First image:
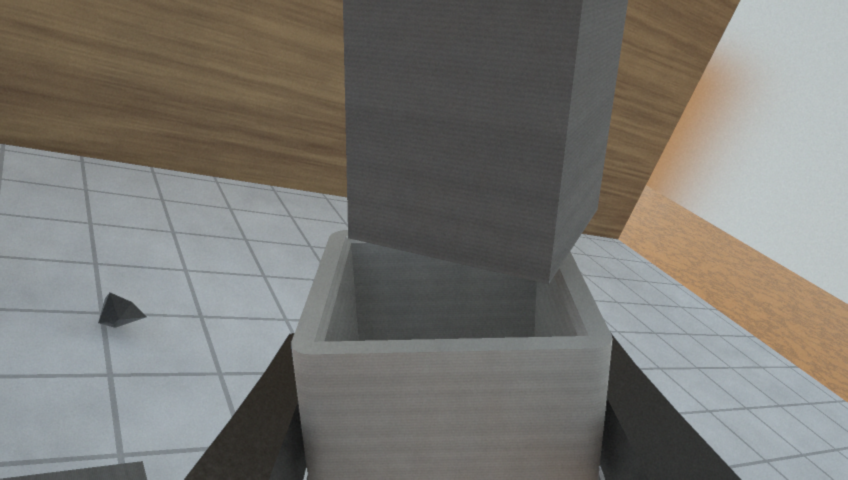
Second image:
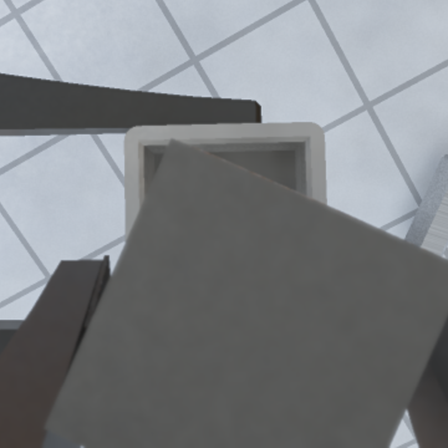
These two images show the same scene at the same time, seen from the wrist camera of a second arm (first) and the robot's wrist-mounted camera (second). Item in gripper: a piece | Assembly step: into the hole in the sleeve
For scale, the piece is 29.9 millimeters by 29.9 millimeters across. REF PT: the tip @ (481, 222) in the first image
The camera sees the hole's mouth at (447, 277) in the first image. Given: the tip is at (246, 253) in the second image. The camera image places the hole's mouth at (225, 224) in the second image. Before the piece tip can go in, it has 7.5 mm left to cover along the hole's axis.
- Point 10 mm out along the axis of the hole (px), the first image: (446, 217)
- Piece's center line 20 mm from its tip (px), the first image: (489, 93)
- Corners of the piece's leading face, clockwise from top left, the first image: (348, 238), (433, 180), (597, 209), (548, 284)
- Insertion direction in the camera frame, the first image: [0.03, 0.92, 0.39]
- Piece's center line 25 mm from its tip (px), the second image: (247, 269)
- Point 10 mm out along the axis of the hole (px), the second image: (225, 225)
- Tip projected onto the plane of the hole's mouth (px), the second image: (245, 251)
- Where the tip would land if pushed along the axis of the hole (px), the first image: (480, 266)

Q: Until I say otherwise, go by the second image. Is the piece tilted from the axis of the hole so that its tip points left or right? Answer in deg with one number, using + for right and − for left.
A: +1

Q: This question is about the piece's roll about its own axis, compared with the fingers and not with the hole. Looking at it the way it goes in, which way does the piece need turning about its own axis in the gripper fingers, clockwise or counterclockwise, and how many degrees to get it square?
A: 25° counterclockwise

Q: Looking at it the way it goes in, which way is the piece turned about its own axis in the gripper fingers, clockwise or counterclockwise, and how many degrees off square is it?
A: 25° clockwise

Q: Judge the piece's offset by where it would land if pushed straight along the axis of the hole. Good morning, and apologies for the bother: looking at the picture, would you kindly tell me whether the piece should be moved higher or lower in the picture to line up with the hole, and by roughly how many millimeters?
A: Higher, by 5.4 mm

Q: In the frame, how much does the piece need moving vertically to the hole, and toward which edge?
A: 5.4 mm, toward the top edge

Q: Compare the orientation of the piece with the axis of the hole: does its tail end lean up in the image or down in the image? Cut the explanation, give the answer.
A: Down

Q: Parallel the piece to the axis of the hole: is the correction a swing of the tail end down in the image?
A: No

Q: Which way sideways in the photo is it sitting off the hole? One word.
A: right

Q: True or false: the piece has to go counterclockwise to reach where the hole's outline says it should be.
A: True.

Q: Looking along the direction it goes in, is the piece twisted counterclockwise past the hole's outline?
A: No.

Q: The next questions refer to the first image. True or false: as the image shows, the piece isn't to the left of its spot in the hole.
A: True

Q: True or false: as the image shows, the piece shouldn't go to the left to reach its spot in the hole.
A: False
